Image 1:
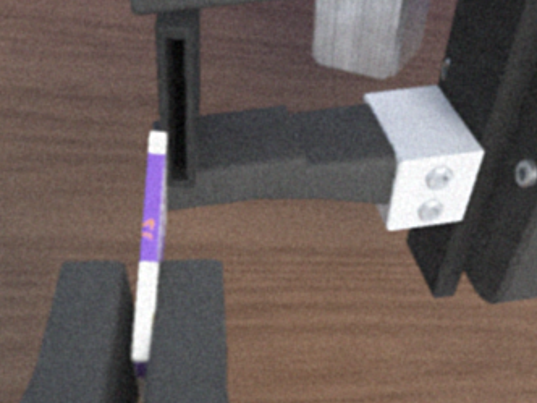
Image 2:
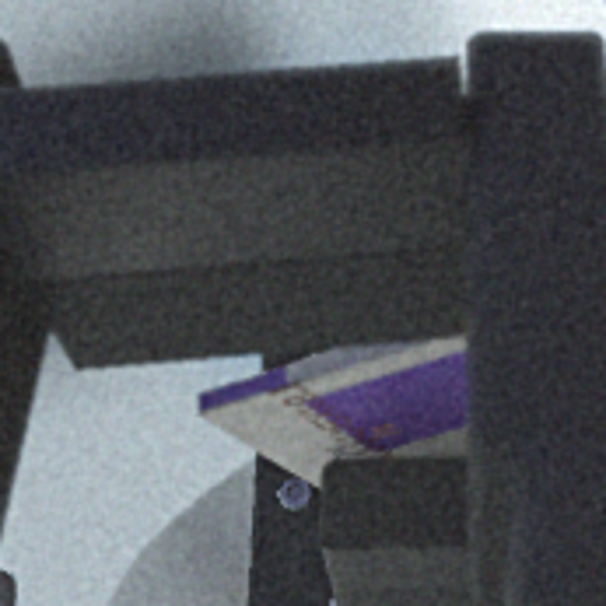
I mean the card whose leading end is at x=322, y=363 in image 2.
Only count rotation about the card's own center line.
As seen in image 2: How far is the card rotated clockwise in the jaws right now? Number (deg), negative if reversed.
-8
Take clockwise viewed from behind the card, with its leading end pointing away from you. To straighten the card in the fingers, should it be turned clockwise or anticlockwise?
anticlockwise
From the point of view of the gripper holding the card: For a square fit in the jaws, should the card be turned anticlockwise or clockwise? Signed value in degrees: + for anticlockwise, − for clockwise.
8
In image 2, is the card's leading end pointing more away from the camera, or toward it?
toward
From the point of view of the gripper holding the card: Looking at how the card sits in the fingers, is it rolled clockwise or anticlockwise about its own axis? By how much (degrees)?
8° clockwise
